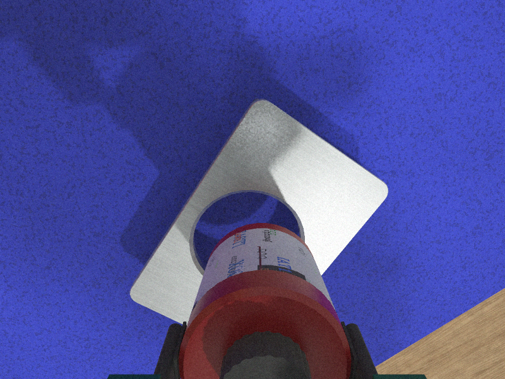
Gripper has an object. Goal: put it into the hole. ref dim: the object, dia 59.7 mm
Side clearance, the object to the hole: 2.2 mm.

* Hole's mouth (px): (247, 244)
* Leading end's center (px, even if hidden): (261, 274)
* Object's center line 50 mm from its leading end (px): (263, 329)
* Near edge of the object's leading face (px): (255, 225)
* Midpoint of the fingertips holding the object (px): (263, 333)
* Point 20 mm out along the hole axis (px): (249, 262)
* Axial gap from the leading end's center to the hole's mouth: 19.3 mm
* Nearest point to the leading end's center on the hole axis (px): (249, 261)
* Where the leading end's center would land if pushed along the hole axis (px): (258, 255)
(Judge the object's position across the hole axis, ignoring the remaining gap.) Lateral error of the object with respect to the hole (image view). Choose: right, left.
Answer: Right
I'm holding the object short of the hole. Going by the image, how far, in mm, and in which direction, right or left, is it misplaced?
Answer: 5.2 mm, right
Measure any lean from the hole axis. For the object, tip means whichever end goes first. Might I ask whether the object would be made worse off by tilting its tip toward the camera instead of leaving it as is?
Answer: No
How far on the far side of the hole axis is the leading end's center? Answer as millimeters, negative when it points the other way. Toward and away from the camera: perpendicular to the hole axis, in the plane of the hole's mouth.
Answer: 8.7
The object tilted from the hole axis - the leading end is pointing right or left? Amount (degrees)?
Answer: Right, 3°
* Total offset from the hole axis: 10.2 mm
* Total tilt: 9°
